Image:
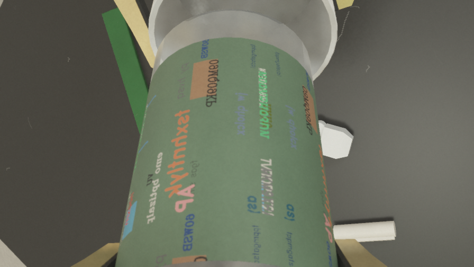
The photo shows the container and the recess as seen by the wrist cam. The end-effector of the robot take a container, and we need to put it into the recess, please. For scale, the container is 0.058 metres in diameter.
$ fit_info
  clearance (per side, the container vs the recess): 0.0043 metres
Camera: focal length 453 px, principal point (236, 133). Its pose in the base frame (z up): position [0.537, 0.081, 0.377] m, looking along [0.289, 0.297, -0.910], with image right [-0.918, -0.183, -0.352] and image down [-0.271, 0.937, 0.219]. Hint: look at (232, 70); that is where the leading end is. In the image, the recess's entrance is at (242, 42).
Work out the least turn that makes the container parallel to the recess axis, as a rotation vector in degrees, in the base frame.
[0, 1, -1]

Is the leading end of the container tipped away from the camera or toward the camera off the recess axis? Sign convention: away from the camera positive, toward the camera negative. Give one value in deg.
0.2

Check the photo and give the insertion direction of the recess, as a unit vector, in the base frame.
[0.37, -0.54, -0.76]

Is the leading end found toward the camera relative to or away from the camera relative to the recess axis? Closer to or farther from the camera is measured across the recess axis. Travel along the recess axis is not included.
away

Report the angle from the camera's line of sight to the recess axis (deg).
39.3°

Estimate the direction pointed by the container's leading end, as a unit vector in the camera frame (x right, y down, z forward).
[0.01, -0.77, 0.64]

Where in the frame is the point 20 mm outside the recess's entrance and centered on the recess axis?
(241, 79)

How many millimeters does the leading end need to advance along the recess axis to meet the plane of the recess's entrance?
9.2 mm

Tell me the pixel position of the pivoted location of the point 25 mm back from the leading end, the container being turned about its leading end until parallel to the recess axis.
(230, 121)

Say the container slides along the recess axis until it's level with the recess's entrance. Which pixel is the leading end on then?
(233, 54)

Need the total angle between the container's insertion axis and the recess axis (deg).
1.0°

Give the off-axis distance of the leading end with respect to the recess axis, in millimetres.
7.1 mm
